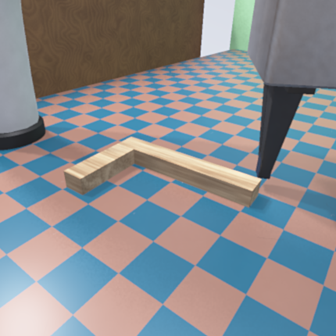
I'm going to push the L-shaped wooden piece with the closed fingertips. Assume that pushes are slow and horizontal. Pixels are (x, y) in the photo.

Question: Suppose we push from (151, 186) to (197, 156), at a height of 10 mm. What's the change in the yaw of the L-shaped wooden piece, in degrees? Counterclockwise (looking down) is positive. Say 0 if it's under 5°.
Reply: 24
